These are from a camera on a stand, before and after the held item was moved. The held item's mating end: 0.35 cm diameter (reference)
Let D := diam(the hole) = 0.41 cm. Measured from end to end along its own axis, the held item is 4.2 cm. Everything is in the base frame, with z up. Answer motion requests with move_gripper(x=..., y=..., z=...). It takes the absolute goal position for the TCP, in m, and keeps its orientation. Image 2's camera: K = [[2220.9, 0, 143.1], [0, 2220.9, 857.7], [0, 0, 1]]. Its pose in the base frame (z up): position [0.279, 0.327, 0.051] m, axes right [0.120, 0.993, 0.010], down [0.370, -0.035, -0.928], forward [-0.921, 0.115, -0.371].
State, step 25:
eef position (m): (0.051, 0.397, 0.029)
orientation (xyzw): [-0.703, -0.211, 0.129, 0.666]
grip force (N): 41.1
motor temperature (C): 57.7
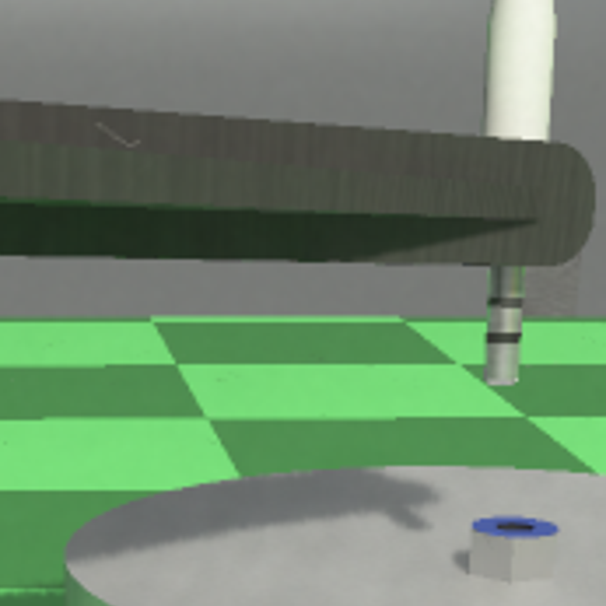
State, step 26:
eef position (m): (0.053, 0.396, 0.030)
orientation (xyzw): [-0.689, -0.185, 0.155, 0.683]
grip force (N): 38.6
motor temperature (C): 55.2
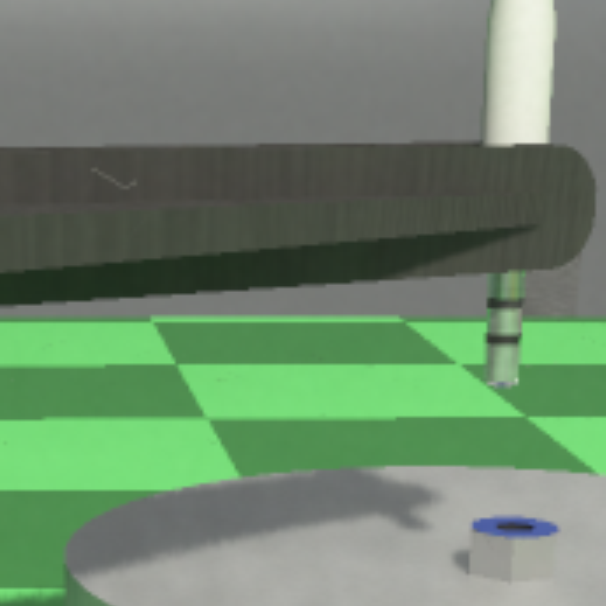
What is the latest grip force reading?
38.6 N
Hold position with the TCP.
move_gripper(x=0.053, y=0.396, z=0.030)
